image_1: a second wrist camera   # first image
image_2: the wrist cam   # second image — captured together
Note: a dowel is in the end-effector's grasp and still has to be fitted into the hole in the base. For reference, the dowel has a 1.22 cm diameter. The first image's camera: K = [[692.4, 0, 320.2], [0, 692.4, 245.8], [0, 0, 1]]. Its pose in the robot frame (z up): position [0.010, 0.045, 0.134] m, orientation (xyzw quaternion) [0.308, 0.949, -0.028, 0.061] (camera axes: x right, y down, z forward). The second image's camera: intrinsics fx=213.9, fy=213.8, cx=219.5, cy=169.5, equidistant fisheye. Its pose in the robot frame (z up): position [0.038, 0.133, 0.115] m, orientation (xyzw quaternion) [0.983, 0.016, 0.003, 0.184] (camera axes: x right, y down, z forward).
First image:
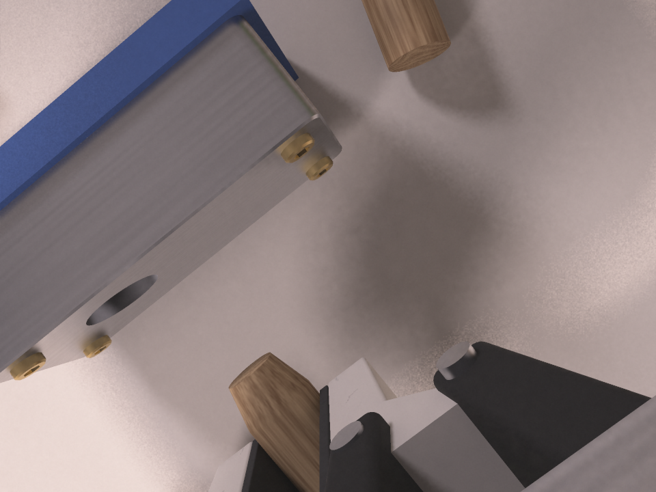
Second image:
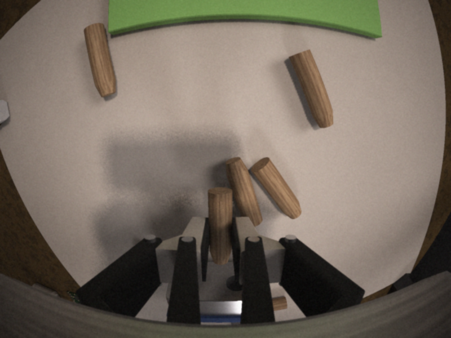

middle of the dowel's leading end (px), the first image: x=249, y=370
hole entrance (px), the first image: x=122, y=300
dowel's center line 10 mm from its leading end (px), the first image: x=289, y=418
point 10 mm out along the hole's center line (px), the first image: x=159, y=349
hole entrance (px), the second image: x=236, y=283
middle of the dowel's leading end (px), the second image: x=220, y=260
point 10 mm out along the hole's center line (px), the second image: x=237, y=273
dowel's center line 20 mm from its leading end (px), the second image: x=220, y=230
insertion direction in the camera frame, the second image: [0.00, 0.93, 0.36]
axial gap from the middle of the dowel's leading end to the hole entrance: 21.5 mm
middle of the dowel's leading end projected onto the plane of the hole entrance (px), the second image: x=220, y=283
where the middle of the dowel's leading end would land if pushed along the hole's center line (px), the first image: x=169, y=262

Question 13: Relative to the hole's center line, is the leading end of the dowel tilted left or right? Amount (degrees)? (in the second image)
1° right

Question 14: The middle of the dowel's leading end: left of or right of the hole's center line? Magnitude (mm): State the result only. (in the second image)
9.9 mm left

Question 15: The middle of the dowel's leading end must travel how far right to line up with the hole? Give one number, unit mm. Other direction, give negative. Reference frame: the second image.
9.9

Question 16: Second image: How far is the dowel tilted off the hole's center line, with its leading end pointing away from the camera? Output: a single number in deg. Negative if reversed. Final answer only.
-10

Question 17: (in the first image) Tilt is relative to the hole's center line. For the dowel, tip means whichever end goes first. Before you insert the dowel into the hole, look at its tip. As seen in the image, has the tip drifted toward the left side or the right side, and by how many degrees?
The left side, 3 degrees

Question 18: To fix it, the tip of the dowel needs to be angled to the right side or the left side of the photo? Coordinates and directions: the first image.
It needs to be angled to the right side.
